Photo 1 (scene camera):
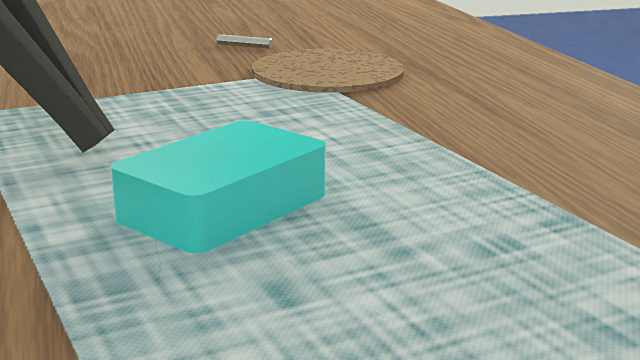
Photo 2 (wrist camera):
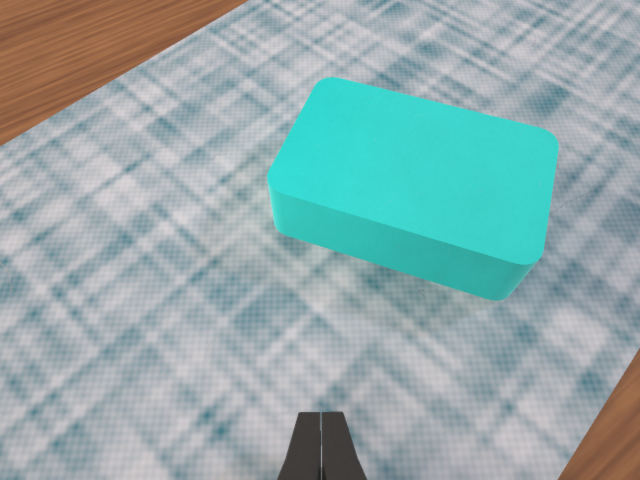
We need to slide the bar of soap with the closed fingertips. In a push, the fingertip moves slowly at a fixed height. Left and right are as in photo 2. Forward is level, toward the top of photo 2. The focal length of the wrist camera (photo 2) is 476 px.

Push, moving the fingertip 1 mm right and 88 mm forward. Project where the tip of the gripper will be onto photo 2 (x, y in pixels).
[324, 168]

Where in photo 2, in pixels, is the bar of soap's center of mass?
[409, 182]

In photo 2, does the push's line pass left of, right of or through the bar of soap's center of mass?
Left of it

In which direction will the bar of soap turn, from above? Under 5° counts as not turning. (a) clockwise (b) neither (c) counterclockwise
a
